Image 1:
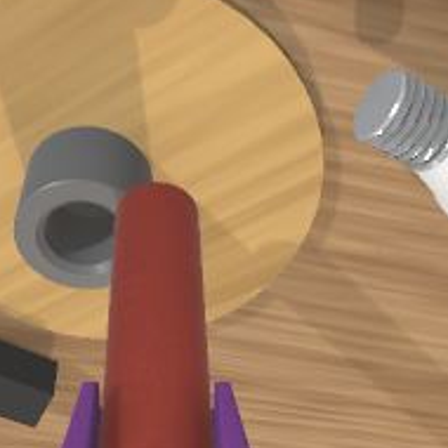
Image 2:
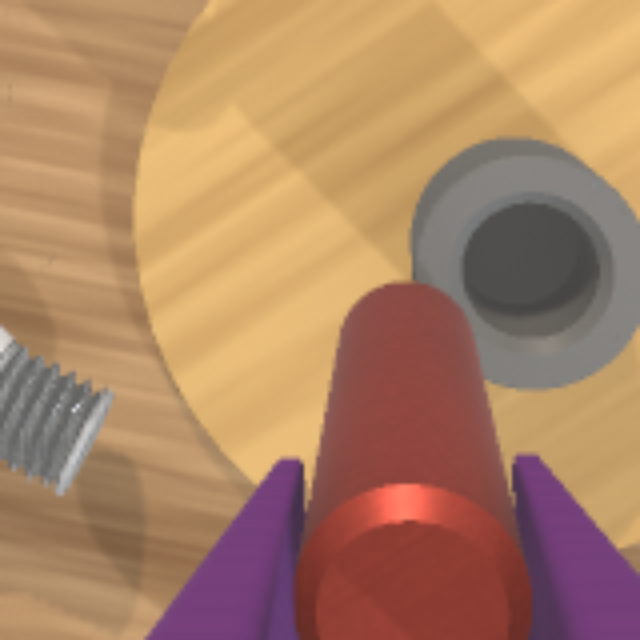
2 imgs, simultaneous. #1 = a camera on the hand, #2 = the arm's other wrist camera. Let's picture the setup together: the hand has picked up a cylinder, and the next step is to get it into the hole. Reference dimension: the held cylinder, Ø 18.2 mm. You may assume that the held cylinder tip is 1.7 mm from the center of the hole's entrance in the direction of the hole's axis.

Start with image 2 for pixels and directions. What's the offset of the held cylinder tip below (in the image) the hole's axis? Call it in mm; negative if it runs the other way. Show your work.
Tip at (406, 345), hole at (531, 273)
Gap along the axis ≈ 1.7 mm
Pushed straight in, it lands at (406, 341)
Its miss has a component of 70.1 px toward the bottom of the picture
Scale that way ≈ 7.39 px/mm
Offset = 70.1 / 7.39 = 9.5 mm
Answer: 9.5
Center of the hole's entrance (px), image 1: (83, 239)
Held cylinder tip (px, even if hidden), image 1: (157, 212)
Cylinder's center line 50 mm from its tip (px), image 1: (156, 387)
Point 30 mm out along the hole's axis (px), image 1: (71, 332)
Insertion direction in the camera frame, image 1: [0.00, -0.71, 0.70]
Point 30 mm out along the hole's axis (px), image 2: (562, 333)
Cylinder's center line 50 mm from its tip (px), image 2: (409, 493)
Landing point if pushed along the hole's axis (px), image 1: (157, 207)

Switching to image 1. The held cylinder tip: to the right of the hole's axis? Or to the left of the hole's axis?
Right

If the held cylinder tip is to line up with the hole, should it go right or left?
Left
